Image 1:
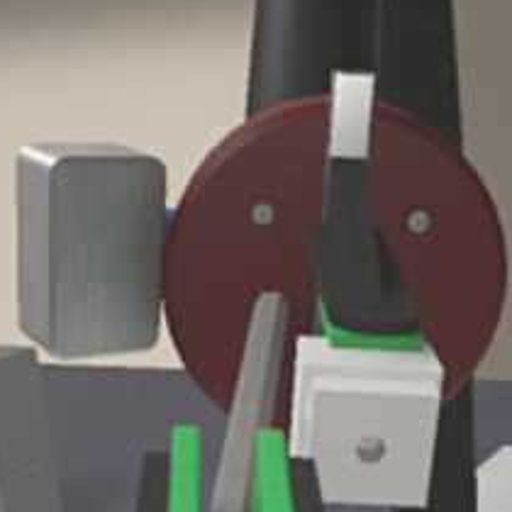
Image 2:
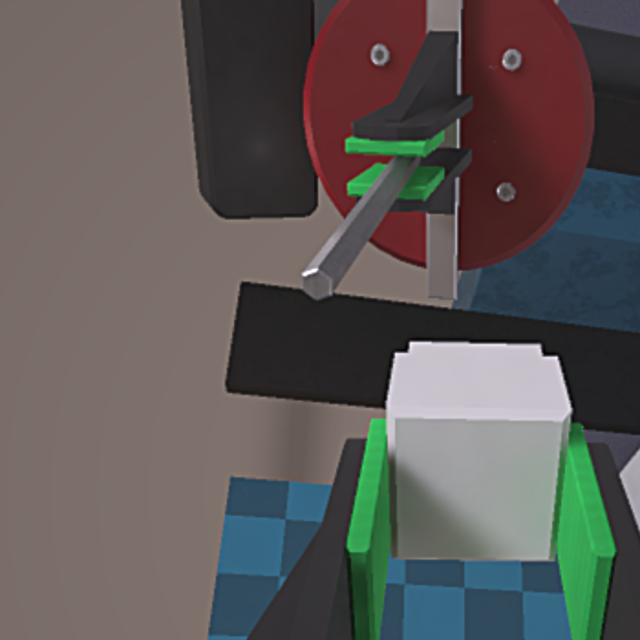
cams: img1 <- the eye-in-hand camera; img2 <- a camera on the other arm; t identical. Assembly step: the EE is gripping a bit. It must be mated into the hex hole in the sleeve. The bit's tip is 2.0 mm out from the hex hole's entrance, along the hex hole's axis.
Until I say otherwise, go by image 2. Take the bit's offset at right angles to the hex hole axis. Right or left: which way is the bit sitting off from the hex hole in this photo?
left

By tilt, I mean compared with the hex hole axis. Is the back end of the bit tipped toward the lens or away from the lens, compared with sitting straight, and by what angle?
Toward the lens, 6°

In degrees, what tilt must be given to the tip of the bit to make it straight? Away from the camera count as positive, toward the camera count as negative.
-6°

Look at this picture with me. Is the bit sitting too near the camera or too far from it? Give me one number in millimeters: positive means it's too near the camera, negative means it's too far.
+12.3 mm

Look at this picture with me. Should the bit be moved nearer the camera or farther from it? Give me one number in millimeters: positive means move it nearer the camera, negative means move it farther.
-12.3 mm

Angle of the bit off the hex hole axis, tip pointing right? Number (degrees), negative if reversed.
-7

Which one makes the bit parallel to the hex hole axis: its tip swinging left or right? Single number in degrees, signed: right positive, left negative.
7
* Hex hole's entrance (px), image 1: [370, 449]
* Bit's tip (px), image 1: [271, 305]
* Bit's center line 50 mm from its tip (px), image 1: [237, 489]
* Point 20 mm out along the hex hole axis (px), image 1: [385, 504]
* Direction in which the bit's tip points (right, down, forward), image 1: [0.09, -0.54, 0.84]
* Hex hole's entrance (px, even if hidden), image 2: [473, 404]
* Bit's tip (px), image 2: [316, 285]
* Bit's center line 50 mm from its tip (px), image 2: [391, 182]
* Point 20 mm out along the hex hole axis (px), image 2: [471, 351]
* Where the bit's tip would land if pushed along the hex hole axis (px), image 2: [314, 290]
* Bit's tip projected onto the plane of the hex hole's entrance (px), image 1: [271, 302]
